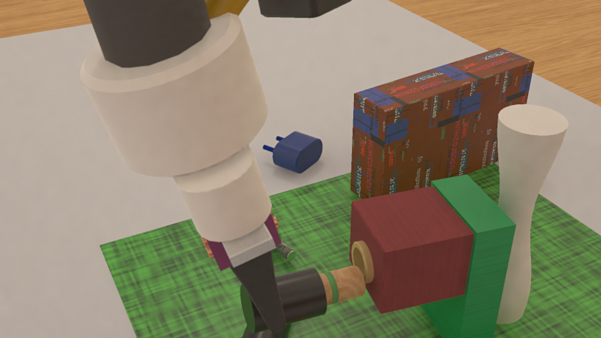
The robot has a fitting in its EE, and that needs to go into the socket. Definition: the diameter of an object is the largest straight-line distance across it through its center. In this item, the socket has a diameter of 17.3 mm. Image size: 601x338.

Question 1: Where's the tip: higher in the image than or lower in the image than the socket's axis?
lower
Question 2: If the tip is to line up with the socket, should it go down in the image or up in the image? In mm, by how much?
9 mm up
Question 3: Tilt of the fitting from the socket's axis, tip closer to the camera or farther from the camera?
farther
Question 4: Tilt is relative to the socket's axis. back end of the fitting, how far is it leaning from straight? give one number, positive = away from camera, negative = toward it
-4.1°
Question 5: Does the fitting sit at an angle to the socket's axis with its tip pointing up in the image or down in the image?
up
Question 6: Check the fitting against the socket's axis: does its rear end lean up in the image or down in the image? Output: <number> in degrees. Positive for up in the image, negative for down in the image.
-1.7
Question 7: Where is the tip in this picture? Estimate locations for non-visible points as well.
(358, 280)
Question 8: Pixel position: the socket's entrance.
(358, 262)
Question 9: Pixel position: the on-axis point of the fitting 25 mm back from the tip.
(315, 291)
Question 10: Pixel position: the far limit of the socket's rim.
(354, 264)
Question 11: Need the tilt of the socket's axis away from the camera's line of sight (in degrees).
72.4
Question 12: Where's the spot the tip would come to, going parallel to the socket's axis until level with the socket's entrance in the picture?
(363, 279)
